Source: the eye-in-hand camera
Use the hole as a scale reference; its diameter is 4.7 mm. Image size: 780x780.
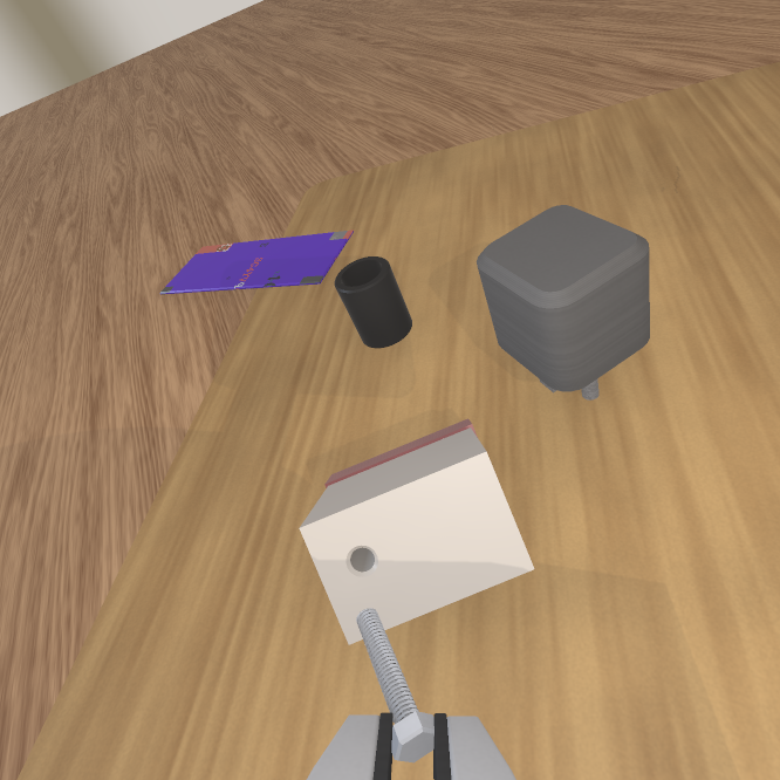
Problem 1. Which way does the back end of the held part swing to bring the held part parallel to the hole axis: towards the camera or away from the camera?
towards
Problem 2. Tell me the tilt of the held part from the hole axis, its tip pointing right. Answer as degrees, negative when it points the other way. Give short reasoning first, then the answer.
Tip at (366, 616)
20 mm back along its center line: (407, 721)
If it were straight, that would be at (352, 686)
The difference has a component of 63.8 px right
At about 6.99 px/mm, that's 63.8 / 6.99 = 9.1 mm
Its back end leans asin(9.1 / 20) = 27° that way, so its tip points left
Answer: -27
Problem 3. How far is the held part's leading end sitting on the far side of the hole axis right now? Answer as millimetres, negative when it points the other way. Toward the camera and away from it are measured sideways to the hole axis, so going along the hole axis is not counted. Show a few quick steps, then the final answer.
Tip at (366, 616), hole at (362, 561)
Gap along the axis ≈ 7.8 mm
Pushed straight in, it lands at (370, 596)
Its miss has a component of 32.1 px away from the camera
Scale that way ≈ 5.16 px/mm
Offset = 32.1 / 5.16 = 6.2 mm
Answer: 6.2
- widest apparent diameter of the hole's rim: 25 px
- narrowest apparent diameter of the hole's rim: 24 px
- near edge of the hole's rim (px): (364, 549)
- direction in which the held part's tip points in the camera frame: [-0.39, -0.39, 0.83]
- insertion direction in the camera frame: [-0.01, -0.04, 1.00]
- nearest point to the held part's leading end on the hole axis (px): (357, 578)
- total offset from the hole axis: 7.0 mm
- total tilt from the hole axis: 32°
